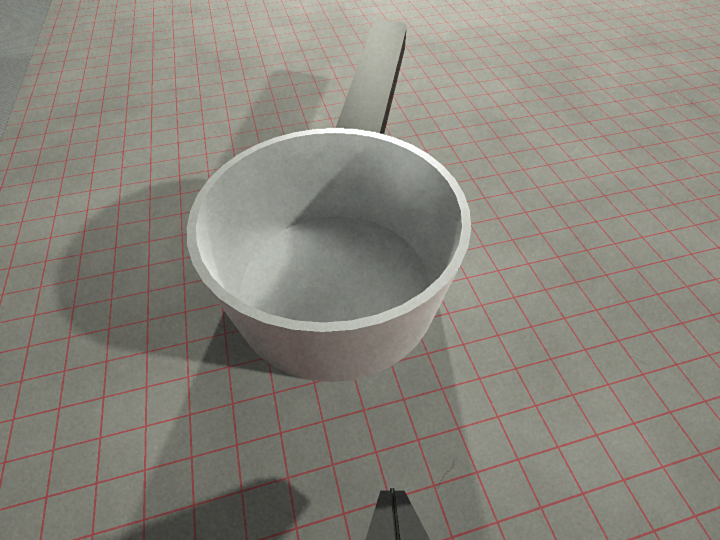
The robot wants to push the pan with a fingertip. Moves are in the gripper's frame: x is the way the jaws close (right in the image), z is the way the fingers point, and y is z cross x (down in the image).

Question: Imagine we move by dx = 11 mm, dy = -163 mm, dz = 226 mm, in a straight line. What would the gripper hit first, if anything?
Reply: The pan

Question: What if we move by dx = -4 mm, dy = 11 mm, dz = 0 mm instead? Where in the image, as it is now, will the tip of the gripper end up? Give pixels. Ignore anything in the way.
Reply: (379, 529)

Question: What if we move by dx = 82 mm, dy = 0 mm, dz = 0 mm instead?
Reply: (656, 499)

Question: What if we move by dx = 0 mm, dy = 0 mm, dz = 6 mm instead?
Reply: (390, 486)
